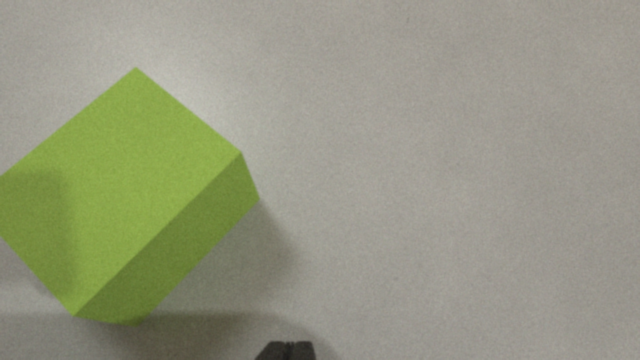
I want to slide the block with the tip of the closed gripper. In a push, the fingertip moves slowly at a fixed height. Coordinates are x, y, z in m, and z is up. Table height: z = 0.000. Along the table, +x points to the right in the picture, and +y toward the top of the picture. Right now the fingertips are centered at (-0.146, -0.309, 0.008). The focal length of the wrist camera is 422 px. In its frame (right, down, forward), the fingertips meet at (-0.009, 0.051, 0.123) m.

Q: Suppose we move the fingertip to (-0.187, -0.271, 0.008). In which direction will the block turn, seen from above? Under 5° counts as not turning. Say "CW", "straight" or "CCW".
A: straight

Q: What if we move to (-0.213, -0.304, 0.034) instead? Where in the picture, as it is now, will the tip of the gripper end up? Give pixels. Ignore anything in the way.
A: (5, 333)

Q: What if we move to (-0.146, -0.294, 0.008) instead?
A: (292, 301)
